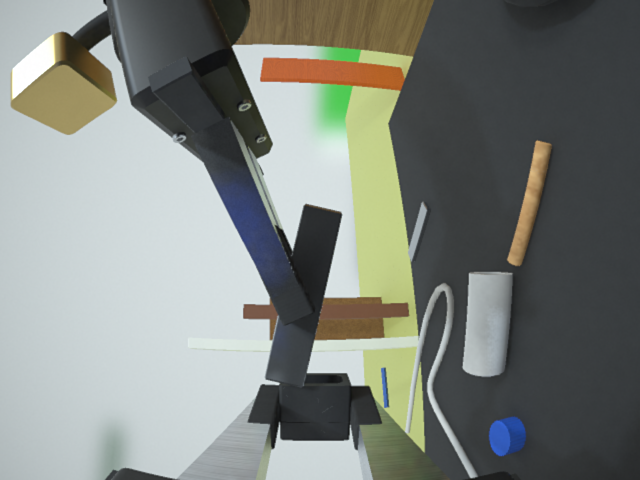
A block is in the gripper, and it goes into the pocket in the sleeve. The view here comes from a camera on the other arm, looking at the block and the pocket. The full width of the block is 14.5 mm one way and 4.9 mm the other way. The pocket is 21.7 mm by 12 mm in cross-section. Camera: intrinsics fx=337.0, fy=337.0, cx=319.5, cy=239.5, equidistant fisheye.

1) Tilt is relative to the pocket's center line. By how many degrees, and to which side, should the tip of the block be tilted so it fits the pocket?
12° to the right
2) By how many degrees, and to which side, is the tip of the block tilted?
12° to the left
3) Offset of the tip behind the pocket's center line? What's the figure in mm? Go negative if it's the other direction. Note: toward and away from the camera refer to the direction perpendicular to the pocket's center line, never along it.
-9.7
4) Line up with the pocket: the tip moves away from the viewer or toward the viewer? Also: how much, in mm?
9.7 mm away
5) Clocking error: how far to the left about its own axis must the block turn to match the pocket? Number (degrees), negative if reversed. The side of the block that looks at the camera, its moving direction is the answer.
2
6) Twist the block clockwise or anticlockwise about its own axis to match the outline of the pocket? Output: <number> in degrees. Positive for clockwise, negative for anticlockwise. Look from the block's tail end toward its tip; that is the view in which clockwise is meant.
2
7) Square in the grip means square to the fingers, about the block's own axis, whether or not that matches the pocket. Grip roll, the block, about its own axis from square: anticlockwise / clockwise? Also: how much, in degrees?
2° anticlockwise
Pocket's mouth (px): [315, 379]
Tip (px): [283, 382]
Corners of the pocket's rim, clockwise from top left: [288, 374], [341, 374], [343, 383], [286, 383]
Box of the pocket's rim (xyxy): [286, 374, 343, 383]
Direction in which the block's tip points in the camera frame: [-0.22, 0.97, -0.12]
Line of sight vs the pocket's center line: 73°
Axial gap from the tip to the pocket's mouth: 1.6 mm
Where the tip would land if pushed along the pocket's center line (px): [283, 386]
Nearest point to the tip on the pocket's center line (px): [315, 375]
